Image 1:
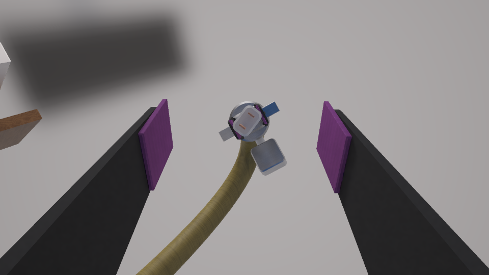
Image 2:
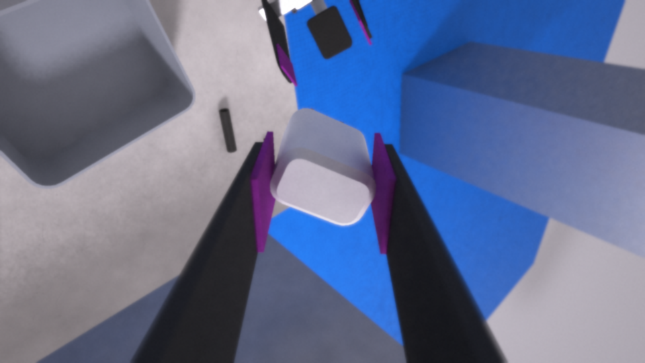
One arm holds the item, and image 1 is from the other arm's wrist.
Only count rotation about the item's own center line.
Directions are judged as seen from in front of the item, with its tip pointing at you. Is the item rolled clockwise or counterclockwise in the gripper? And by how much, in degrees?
24° counterclockwise
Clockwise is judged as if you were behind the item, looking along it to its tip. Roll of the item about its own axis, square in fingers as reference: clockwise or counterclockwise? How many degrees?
24° clockwise
